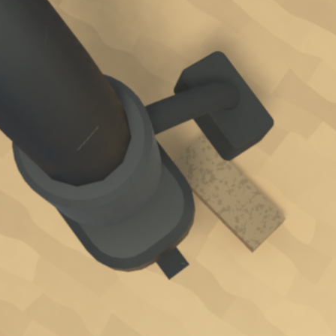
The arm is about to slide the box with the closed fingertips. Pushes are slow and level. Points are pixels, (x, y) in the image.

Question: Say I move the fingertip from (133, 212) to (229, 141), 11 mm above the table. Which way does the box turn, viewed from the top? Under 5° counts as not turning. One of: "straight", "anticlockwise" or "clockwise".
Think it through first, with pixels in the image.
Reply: In the image, it goes mostly right.
The center of mass is at (227, 193).
The push's line passes above the center of mass.
Pushing right, above the center of mass, turns it clockwise.
Answer: clockwise
